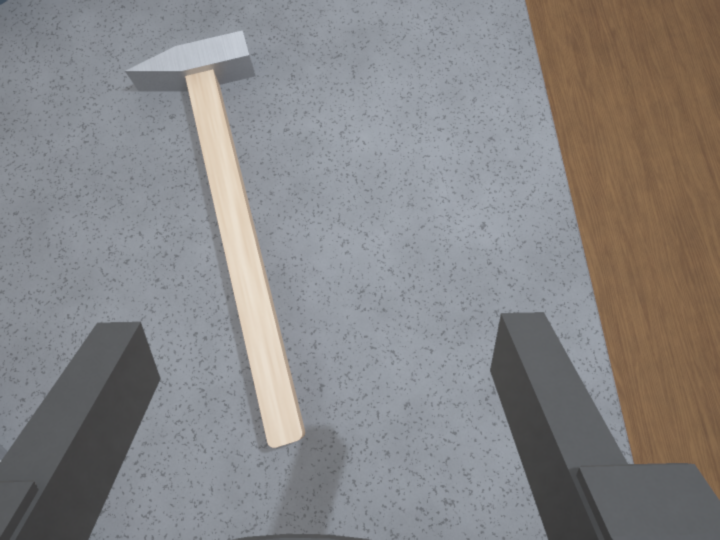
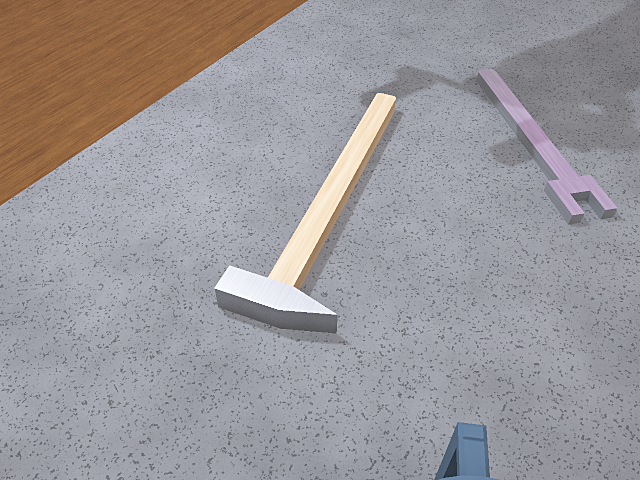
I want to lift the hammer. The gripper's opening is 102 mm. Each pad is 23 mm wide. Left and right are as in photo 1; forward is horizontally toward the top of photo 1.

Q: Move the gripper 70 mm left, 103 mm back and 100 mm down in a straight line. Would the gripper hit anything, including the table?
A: No.
